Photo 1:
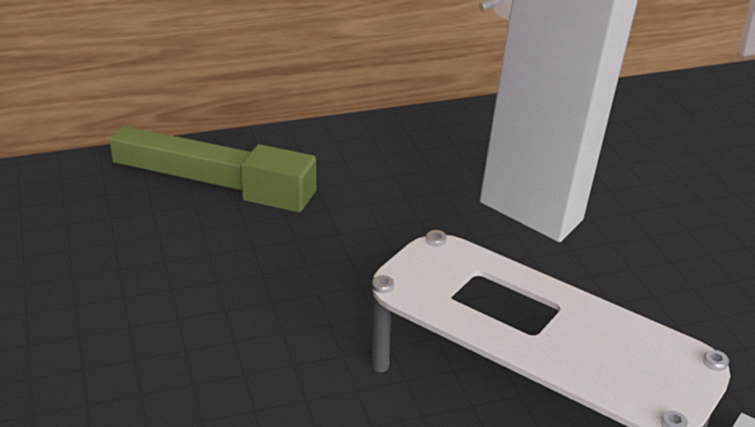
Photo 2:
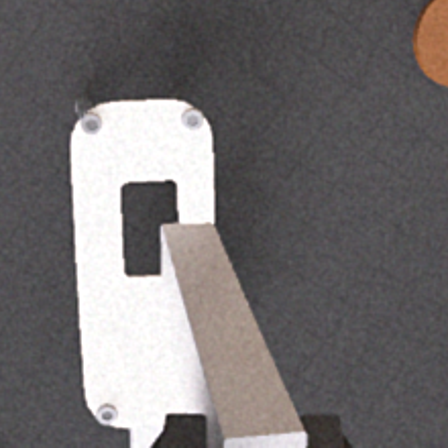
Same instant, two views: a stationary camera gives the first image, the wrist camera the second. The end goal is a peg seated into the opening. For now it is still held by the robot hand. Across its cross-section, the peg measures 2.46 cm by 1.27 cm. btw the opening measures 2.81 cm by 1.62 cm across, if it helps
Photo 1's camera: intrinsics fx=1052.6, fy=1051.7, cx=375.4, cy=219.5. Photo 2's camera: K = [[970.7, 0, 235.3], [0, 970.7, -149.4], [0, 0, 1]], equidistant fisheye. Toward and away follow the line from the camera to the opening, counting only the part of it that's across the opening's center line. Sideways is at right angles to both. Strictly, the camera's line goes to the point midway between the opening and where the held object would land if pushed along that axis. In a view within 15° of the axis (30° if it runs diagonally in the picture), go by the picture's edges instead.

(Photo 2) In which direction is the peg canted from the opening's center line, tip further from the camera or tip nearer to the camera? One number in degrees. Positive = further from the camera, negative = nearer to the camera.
-3
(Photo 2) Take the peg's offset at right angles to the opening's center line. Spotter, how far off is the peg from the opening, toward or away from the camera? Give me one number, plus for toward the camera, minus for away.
-3.8 mm
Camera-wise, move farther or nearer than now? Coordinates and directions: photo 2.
Nearer
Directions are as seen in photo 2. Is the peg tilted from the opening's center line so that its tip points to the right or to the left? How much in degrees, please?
Right, 5 degrees
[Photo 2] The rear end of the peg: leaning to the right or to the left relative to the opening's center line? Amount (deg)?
Left, 5 degrees
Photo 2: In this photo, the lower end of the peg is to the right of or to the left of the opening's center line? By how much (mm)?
Right, 3.6 mm
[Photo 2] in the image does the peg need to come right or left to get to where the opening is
left
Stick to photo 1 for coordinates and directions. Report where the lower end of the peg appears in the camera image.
[531, 209]
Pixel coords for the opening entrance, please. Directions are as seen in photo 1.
[504, 301]
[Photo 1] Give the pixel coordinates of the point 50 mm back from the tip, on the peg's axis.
[564, 44]
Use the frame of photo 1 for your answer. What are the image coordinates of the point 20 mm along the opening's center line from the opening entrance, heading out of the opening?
[512, 244]
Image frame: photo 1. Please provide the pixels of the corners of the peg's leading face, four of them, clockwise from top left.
[478, 201], [504, 178], [584, 217], [560, 242]
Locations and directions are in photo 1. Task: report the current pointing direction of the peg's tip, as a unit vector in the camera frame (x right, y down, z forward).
[-0.06, 0.75, 0.65]
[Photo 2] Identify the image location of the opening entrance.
[150, 229]
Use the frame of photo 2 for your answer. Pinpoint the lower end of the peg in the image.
[187, 268]
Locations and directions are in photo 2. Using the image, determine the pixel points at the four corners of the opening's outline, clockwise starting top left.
[119, 182], [178, 178], [182, 274], [123, 278]
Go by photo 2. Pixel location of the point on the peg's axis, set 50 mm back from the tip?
[218, 365]
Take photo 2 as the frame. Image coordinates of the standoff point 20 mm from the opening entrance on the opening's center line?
[161, 251]
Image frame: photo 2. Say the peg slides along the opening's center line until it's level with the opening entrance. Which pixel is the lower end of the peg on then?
[168, 235]
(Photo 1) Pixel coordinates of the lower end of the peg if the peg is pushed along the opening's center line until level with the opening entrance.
[519, 295]
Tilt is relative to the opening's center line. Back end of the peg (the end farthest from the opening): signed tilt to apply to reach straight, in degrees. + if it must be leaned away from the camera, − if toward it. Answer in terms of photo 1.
5°
